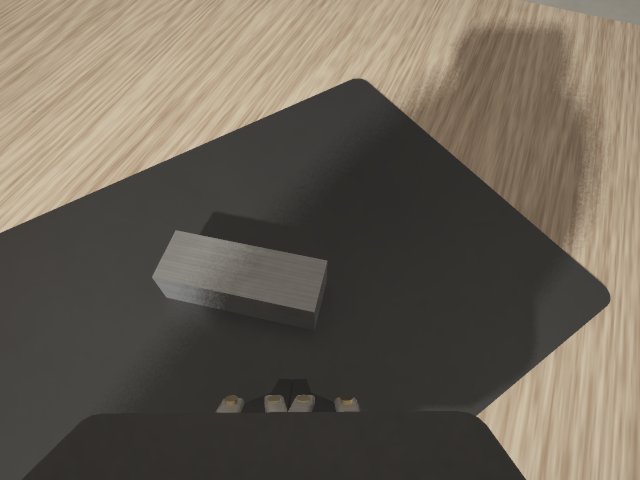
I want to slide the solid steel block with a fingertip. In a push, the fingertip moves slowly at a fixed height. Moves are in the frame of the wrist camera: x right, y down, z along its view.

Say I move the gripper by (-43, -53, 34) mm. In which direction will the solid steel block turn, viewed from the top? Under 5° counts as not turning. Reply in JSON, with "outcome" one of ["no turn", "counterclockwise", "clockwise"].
{"outcome": "clockwise"}

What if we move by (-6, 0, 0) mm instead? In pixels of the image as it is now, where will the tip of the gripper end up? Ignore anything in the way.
(277, 391)

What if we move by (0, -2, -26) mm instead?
(287, 413)

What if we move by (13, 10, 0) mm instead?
(324, 415)

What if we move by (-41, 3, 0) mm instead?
(190, 398)
